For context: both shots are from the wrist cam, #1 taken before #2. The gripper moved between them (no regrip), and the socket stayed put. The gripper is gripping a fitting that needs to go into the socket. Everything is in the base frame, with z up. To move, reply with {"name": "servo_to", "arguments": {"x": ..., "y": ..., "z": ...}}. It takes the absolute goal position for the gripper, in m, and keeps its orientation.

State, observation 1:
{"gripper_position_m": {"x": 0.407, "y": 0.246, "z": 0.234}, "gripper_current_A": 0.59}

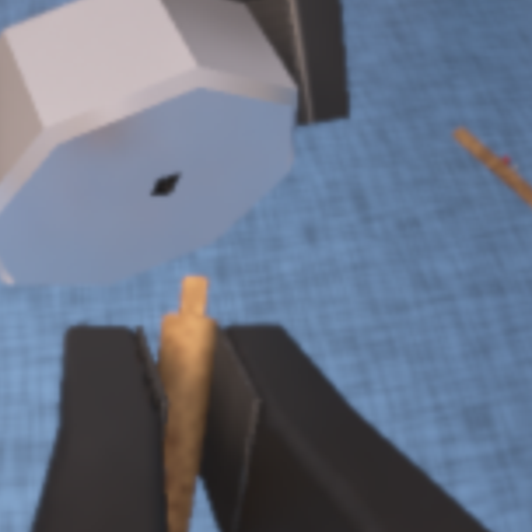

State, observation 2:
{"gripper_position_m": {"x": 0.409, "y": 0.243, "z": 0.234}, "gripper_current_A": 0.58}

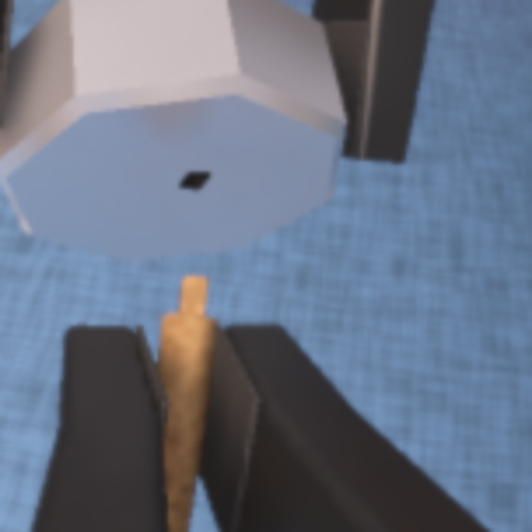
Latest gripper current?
0.58 A

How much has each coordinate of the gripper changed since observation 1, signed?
{"x": 0.002, "y": -0.003, "z": 0.000}
